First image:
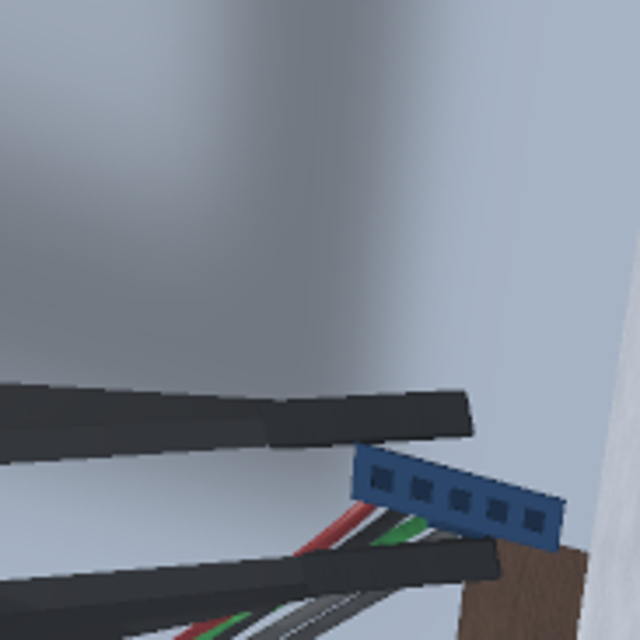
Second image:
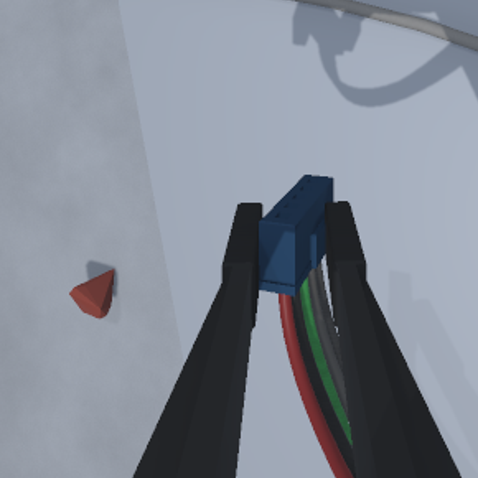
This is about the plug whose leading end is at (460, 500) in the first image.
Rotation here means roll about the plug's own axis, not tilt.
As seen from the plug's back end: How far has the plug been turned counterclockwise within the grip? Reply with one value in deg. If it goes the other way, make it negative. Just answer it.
19

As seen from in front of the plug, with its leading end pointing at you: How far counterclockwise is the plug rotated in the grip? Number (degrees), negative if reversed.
-19
